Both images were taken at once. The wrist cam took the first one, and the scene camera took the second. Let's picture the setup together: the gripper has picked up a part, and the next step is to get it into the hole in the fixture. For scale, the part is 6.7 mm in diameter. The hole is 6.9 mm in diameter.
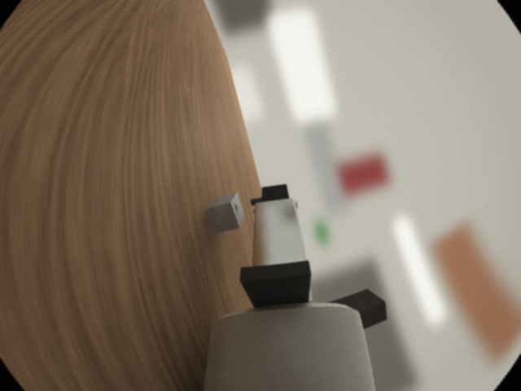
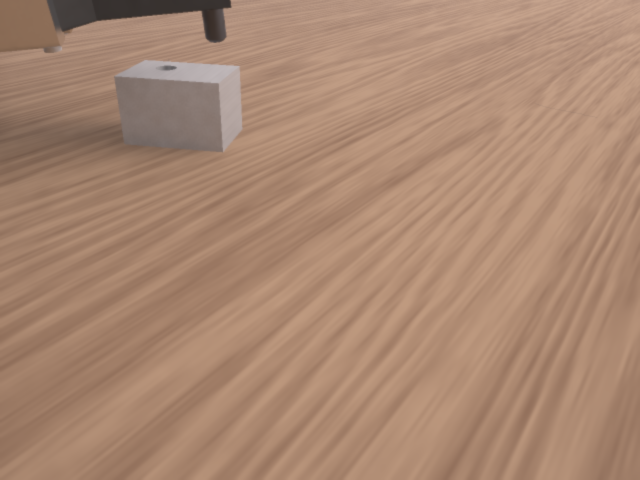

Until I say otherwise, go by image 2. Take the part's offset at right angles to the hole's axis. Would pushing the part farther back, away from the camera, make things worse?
No

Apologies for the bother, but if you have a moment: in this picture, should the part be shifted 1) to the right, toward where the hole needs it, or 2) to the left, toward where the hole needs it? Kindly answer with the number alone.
2

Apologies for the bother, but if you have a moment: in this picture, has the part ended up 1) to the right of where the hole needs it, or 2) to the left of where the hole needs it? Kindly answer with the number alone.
1

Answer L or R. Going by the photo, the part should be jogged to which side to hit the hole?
L

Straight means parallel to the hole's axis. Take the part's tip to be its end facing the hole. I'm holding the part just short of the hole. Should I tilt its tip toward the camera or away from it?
Toward the camera.

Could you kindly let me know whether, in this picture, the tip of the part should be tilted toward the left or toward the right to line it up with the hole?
The tip should be tilted toward the left.

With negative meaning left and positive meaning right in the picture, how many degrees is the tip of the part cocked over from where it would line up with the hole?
5°
